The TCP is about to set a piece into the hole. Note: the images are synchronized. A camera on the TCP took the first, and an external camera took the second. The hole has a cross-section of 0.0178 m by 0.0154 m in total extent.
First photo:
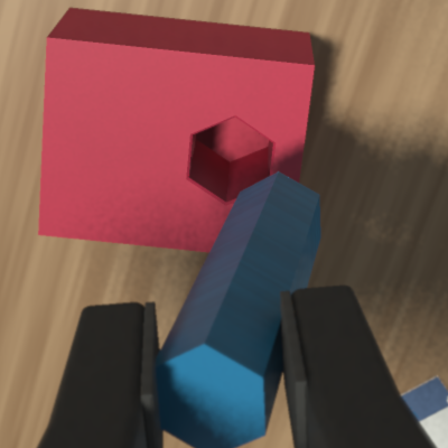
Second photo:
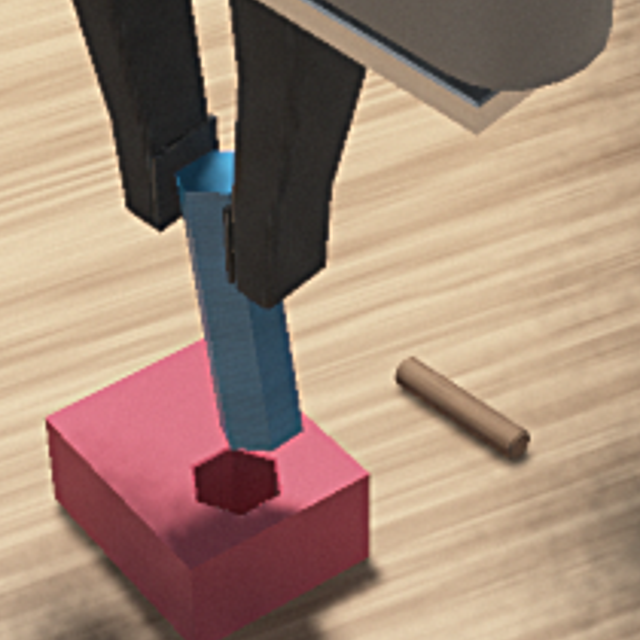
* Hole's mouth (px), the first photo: (230, 161)
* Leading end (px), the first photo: (280, 214)
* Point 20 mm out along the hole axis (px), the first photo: (226, 207)
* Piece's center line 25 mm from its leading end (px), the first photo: (252, 285)
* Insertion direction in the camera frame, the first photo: [0.02, -0.31, 0.95]
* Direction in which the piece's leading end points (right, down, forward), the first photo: [0.19, -0.28, 0.94]
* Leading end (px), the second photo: (261, 427)
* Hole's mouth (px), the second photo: (236, 479)
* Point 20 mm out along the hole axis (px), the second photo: (231, 401)
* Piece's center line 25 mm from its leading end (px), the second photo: (242, 312)
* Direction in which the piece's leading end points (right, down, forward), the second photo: [0.19, 0.87, 0.46]
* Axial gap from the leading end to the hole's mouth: 21 mm
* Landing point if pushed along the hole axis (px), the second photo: (265, 508)
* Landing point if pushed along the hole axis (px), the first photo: (278, 166)

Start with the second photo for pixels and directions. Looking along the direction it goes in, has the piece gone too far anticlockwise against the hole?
Yes

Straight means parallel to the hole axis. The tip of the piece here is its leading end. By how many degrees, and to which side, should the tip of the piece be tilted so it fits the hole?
5° to the left

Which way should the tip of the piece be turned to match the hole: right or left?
Left

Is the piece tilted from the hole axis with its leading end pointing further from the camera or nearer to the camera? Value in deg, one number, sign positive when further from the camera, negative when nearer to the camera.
-9

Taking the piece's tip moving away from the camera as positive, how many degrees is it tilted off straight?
-9°

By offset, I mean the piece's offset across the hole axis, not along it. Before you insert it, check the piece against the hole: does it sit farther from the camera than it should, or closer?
Closer

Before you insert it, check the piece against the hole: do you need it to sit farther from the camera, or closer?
Farther

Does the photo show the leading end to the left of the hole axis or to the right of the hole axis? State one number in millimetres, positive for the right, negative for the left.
+5

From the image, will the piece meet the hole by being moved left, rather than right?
Yes

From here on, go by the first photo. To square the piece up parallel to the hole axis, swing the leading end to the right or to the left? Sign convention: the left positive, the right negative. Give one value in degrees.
+10

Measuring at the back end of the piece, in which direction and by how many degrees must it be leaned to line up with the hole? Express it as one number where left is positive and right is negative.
-10°
